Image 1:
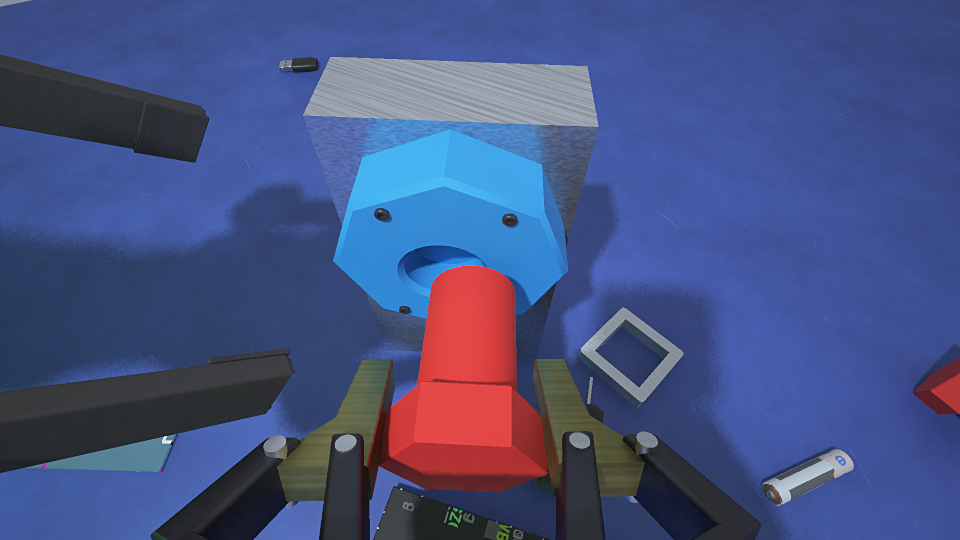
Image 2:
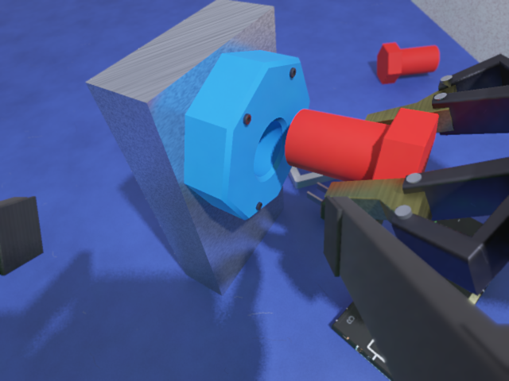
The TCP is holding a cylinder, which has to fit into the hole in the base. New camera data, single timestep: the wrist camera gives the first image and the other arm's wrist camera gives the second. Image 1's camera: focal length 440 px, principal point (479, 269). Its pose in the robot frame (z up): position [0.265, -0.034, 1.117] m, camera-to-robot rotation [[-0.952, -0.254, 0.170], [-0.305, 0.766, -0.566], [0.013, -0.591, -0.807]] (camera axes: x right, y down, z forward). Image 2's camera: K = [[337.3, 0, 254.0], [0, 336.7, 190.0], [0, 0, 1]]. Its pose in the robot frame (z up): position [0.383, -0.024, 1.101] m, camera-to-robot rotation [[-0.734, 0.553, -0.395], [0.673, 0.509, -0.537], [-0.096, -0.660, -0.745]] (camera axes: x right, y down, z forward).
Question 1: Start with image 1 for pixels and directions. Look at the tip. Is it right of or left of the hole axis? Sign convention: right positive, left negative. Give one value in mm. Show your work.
Tip at (473, 293), hole at (443, 274)
Gap along the axis ≈ 9.1 mm
Pushed straight in, it lands at (474, 271)
Its miss has a component of 30.3 px right
Scale that way ≈ 2.93 px/mm
Offset = 30.3 / 2.93 = 10.3 mm
Answer: 10.3
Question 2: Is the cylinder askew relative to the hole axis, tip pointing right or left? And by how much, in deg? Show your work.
Tip at (473, 293)
50 mm back along its center line: (463, 450)
If it were straight, that would be at (462, 455)
The difference has a component of 0.5 px left
At about 3.91 px/mm, that's 0.5 / 3.91 = 0.1 mm
Its back end leans asin(0.1 / 50) = 0° that way
Answer: 0°
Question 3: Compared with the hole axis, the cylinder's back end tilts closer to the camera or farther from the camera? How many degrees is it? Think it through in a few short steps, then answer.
If it were straight, the cylinder would be seen about 57° from end-on
It's seen about 52° from end-on
Its back end leans 57 - 52 = 5° closer to the camera, so its tip points farther from the camera
Answer: Closer, 5°
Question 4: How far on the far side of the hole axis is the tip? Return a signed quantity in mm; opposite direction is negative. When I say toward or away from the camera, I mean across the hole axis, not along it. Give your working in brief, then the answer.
Image 1: tip at (473, 293), hole at (443, 274)
Image 2: tip at (299, 138), hole at (271, 150)
Let g be the gap along the axis, d the offset away from image 1's camera, and s the offset to the right in image 1
s ≈ 10.3 mm
In image 1 it looks 5.0 mm out along the axis: 0.82 g + 0.57 d - 0.02 s = 5.0
In image 2 it looks -9.7 mm across the axis (down is positive): 0.74 d - 0.67 s = -9.7
Solving: g = 9.0 mm, d = -3.8 mm
Answer: -3.8
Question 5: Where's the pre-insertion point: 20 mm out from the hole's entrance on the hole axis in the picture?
(437, 326)
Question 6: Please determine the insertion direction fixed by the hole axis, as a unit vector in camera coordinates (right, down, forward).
[0.04, -0.81, 0.59]
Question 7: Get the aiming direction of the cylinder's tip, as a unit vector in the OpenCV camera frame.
[0.04, -0.75, 0.66]
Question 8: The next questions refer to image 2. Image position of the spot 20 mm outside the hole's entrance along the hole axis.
(310, 163)
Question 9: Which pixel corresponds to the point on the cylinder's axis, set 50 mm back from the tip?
(409, 164)
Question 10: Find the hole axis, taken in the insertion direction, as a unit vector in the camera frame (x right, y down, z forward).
[-0.84, -0.35, 0.41]
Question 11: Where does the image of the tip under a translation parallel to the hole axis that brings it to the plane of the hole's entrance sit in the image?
(282, 132)
